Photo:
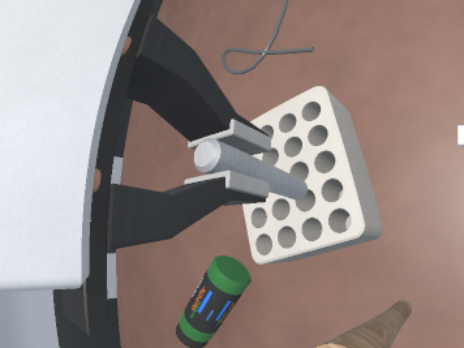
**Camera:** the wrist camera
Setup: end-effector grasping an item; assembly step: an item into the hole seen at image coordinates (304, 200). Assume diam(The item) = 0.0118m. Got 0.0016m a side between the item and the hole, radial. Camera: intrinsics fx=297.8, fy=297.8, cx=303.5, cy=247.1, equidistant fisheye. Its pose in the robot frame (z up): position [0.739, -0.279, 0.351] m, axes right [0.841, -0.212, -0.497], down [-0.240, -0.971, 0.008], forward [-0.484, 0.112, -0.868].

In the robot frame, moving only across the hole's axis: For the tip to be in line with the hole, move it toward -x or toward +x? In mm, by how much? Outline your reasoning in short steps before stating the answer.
Move toward the bottom of the picture ≈ 4.9 mm, along [-0.54, -0.84, 0.00]
Move further from the camera ≈ 10.6 mm, along [-0.84, 0.54, 0.00]
x: 4.9 × -0.54 + 10.6 × -0.84 = -11.5 mm
Answer: -x, 11.5 mm
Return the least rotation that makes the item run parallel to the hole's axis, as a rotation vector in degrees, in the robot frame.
[-3, -8, 0]
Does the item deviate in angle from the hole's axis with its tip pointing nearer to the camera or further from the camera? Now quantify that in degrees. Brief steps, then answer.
If it were straight, the item would be seen about 32° from end-on
It's seen about 25° from end-on
Its rear end leans 32 - 25 = 7° nearer to the camera, so its tip points further from the camera
Answer: Further, 7°
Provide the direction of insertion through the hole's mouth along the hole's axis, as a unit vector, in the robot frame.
[0.00, 0.00, -1.00]
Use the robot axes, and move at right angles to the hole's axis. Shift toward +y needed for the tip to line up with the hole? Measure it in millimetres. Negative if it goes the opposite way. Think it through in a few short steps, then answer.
Move toward the bottom of the picture ≈ 4.9 mm, along [-0.54, -0.84, 0.00]
Move further from the camera ≈ 10.6 mm, along [-0.84, 0.54, 0.00]
y: 4.9 × -0.84 + 10.6 × 0.54 = 1.6 mm
Answer: +1.6
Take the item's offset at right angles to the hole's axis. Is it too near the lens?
Yes
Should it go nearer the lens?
No
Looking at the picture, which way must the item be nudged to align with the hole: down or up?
Down
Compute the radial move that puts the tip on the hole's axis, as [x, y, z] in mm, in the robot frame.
[-11.5, 1.6, 0.0]
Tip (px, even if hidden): (298, 189)
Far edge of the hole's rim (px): (295, 197)
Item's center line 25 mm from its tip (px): (278, 181)
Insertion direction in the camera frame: [0.50, -0.01, 0.87]
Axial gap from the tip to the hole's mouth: 27.2 mm
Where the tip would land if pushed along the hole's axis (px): (320, 196)
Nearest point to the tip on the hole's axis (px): (281, 194)
